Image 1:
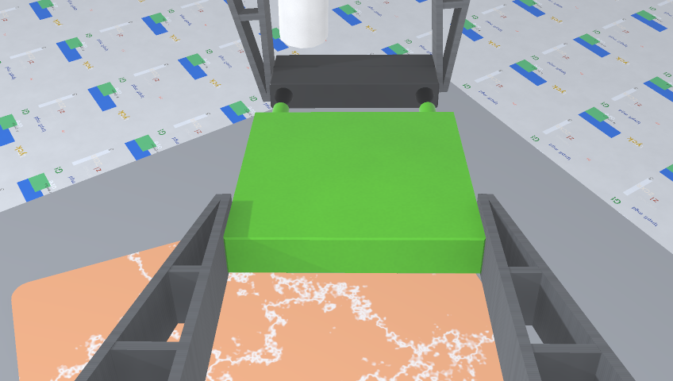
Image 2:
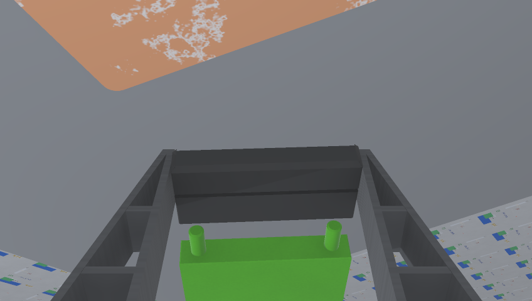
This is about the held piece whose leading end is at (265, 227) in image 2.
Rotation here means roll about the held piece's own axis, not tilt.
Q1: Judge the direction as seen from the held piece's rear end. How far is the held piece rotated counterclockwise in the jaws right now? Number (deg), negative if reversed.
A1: 0
